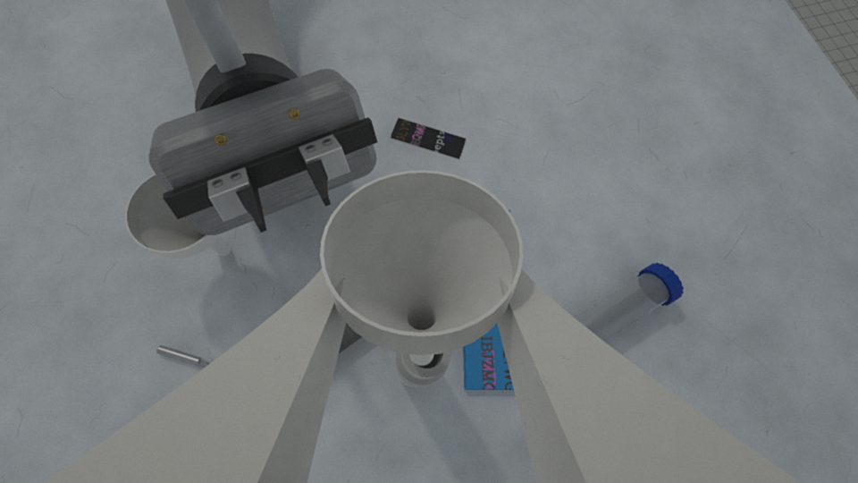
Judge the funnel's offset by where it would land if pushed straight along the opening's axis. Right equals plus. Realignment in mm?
2.2 mm
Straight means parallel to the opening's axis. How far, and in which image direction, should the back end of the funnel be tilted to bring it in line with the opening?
2.9° to the right
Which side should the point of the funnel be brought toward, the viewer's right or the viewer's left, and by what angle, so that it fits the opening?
The viewer's left, 2.9°
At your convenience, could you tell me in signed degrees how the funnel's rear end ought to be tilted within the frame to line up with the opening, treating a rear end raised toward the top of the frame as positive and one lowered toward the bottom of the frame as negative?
-17.2°
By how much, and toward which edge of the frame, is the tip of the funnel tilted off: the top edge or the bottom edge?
17.2° toward the bottom edge
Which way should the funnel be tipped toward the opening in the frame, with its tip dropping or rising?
rising
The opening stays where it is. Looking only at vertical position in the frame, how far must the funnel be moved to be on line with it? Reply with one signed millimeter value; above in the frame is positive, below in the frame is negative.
+1.2 mm
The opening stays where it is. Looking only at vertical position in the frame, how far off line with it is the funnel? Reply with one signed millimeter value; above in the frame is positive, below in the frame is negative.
-1.2 mm
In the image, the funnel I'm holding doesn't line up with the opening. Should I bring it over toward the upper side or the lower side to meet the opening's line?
upper
